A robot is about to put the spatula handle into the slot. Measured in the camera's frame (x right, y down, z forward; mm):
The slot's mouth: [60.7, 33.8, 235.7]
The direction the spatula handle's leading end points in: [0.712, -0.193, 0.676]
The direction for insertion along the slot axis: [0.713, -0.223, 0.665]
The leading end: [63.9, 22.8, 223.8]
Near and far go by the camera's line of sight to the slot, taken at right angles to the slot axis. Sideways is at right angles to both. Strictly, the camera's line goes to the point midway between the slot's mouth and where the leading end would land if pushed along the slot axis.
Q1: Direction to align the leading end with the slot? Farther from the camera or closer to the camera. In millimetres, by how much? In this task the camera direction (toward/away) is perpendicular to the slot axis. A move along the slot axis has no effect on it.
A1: 15.4 mm farther
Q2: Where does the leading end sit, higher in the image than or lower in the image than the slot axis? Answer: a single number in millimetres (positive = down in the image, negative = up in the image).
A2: -5.0
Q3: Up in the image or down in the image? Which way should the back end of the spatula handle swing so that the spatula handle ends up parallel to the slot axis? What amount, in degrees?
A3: 1 deg down
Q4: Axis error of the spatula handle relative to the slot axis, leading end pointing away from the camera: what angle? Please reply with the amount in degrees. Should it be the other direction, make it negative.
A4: 1
